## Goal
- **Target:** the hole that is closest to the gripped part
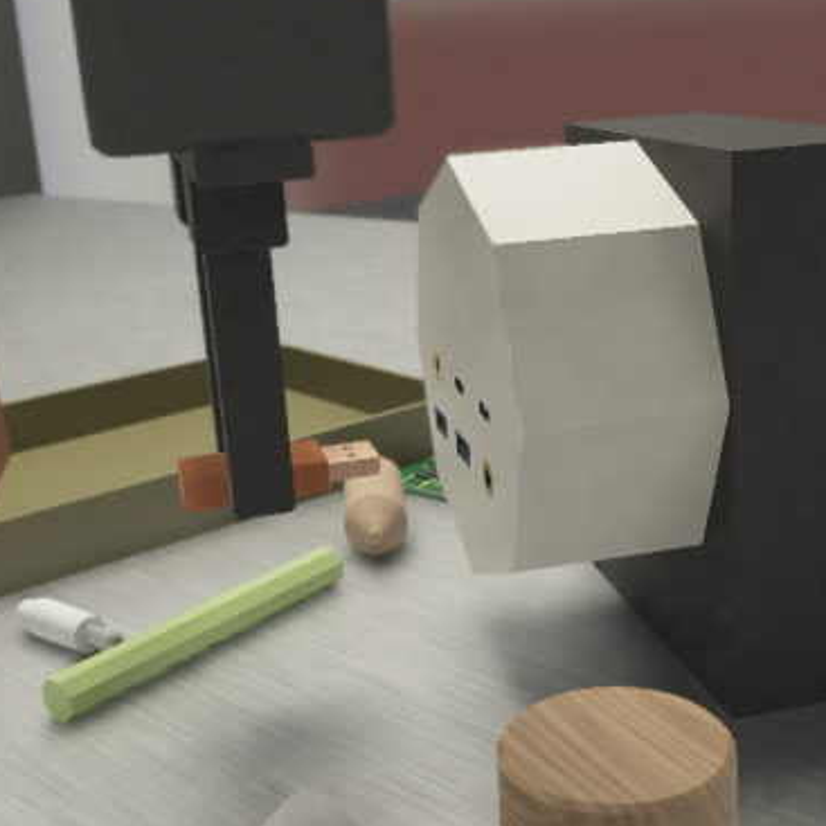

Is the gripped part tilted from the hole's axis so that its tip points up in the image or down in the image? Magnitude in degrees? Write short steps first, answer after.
Tip at (374, 457)
30 mm back along its center line: (244, 476)
If it were straight, that would be at (243, 474)
The difference has a component of 1.5 px down in the image
At about 4.46 px/mm, that's 1.5 / 4.46 = 0.3 mm
Its rear end leans asin(0.3 / 30) = 1° that way, so its tip points up in the image
Answer: up, 1 degree
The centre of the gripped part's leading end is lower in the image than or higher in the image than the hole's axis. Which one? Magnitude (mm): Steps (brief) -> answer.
Tip at (374, 457), hole at (463, 448)
Gap along the axis ≈ 20.9 mm
Pushed straight in, it lands at (462, 445)
Its miss has a component of 2.9 px up in the image
Scale that way ≈ 4.3 px/mm
Offset = 2.9 / 4.3 = 0.7 mm
Answer: higher, 0.7 mm
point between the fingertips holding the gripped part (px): (256, 493)
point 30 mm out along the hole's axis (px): (335, 465)
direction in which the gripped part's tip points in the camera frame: [0.96, -0.13, 0.24]
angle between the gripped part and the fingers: 90 degrees
